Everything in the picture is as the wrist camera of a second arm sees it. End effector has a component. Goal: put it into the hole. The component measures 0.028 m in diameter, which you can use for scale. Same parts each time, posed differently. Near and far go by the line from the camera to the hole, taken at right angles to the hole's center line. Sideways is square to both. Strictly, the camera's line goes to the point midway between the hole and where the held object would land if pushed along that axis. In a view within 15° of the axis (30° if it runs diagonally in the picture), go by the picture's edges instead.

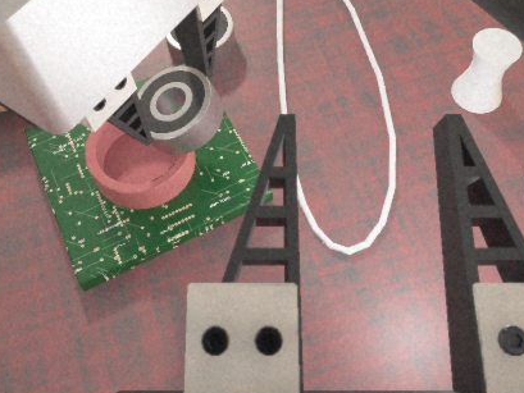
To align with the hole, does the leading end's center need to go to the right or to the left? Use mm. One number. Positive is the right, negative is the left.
-18

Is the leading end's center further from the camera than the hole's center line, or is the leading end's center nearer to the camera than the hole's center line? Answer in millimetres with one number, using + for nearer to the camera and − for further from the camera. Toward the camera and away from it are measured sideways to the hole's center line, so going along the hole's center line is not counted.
-2

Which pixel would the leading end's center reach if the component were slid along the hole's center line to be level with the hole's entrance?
[186, 124]

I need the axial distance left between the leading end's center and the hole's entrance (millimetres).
4

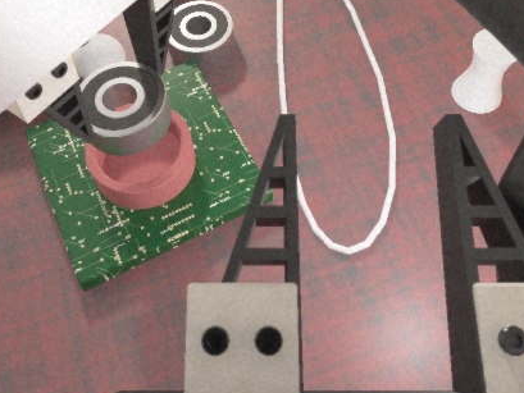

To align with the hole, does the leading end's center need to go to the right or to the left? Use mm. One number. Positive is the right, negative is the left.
0

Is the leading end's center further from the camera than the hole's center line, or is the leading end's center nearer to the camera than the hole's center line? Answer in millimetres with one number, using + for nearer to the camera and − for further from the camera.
0

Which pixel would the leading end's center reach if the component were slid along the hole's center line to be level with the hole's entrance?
[138, 145]

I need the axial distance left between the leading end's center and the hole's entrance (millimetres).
17

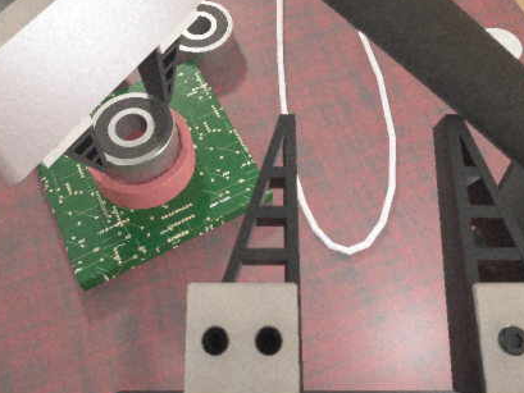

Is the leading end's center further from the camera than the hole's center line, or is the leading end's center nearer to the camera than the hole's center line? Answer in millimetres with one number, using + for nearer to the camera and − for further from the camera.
0

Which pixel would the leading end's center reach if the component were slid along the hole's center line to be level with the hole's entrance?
[137, 145]

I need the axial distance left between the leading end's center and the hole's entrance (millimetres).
0

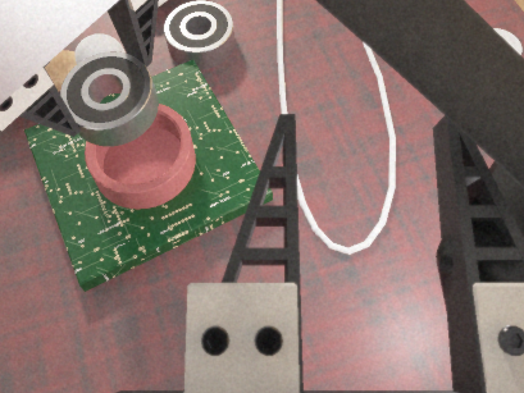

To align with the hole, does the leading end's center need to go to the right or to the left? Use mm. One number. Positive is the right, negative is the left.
+2

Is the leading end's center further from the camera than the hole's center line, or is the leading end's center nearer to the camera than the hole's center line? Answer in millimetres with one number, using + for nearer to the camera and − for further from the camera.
-5

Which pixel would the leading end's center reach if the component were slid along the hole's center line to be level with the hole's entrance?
[126, 136]

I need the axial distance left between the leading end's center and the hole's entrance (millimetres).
18

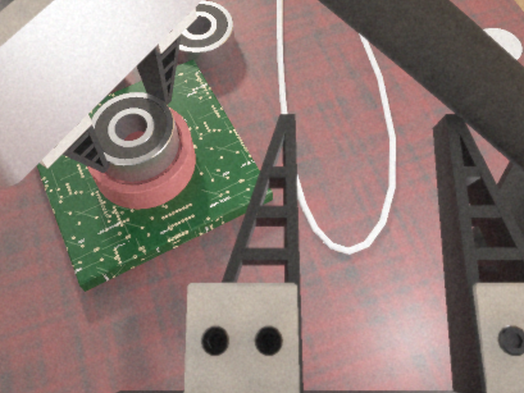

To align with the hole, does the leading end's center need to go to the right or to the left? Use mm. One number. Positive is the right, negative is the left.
0

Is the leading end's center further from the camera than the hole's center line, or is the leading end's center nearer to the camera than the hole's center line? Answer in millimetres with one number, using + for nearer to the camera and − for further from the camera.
0

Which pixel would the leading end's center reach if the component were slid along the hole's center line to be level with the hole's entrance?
[137, 144]

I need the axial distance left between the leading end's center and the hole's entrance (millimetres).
0

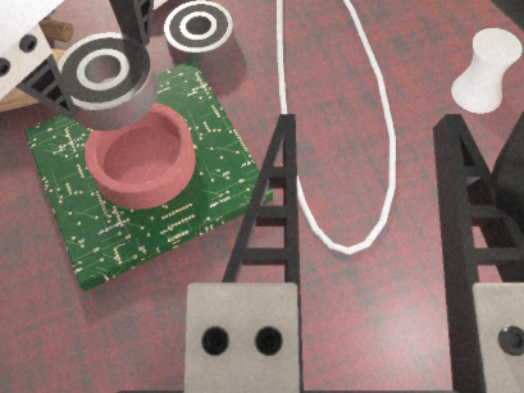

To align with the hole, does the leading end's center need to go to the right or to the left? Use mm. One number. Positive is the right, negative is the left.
+1

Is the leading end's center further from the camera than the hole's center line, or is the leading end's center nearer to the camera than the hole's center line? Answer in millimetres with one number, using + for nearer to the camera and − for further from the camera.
-2

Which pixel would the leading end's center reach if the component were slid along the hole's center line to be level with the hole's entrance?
[131, 141]

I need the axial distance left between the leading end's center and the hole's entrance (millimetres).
29

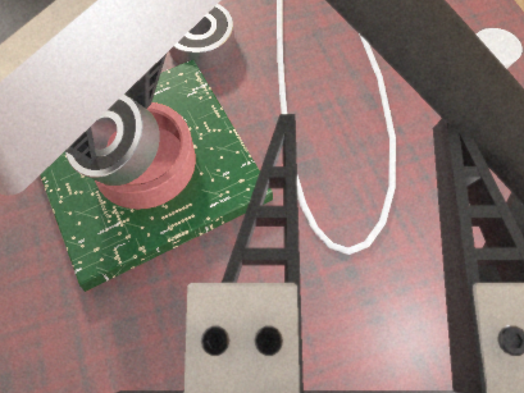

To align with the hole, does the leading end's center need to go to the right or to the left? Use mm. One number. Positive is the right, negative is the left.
+5

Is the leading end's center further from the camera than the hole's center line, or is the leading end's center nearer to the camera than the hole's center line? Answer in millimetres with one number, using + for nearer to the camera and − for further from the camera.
+2

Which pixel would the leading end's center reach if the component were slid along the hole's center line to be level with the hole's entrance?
[125, 154]

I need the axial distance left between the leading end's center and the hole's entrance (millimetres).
7
